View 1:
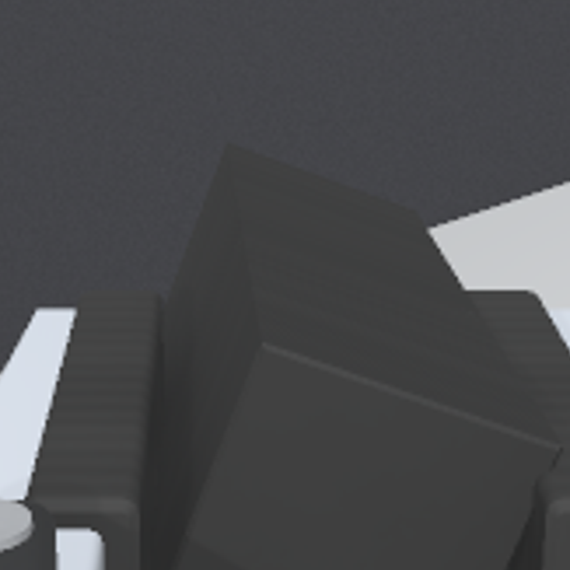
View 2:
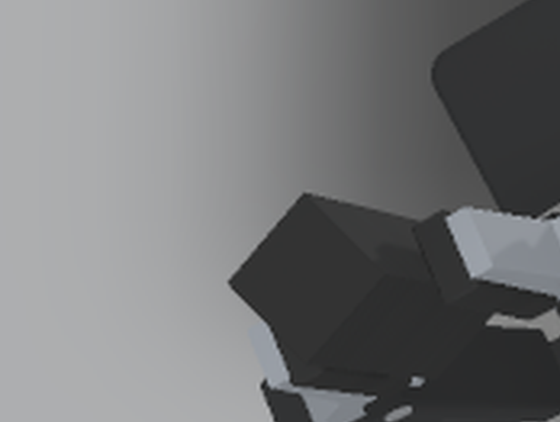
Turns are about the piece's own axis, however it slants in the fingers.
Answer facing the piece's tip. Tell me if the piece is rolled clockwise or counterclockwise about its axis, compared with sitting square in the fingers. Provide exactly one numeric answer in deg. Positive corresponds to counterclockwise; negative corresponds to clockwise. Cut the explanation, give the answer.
21
